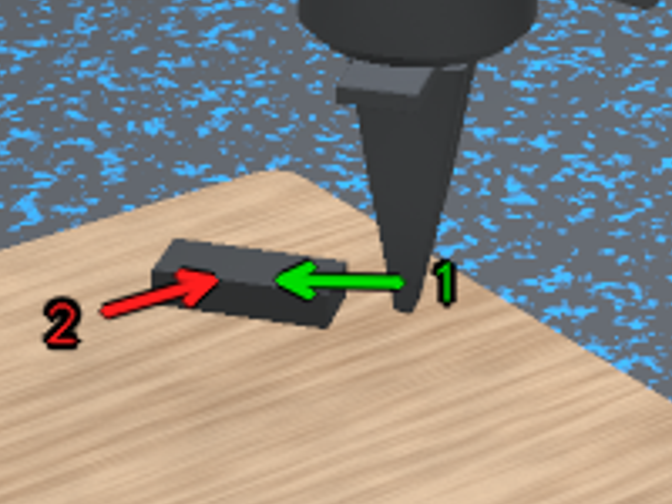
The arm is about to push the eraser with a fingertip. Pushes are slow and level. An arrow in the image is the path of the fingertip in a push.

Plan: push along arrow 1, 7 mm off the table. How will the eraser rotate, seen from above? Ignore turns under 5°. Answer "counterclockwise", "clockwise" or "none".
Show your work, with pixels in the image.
The push goes from [398, 282] to [282, 280].
In the image, it goes mostly left.
The center of mass is at [249, 282].
The push's line passes through the center of mass.
Pushing left, through the center of mass, slides it with almost no turn.
Answer: none
